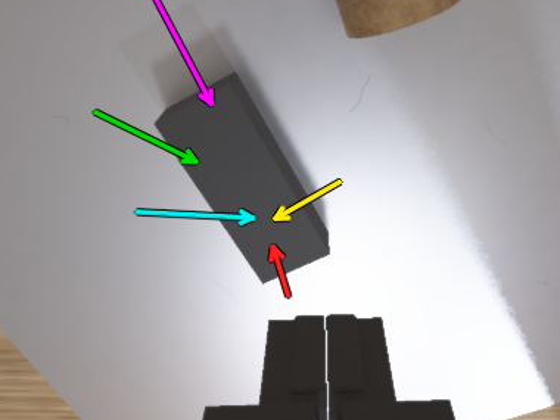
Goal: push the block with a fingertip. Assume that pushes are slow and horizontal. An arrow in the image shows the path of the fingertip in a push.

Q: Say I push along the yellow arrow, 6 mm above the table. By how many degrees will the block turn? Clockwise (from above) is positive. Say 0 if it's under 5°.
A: 37

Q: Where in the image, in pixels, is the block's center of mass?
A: (249, 183)

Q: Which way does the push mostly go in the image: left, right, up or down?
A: left

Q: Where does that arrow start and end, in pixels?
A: From (339, 181) to (275, 218)
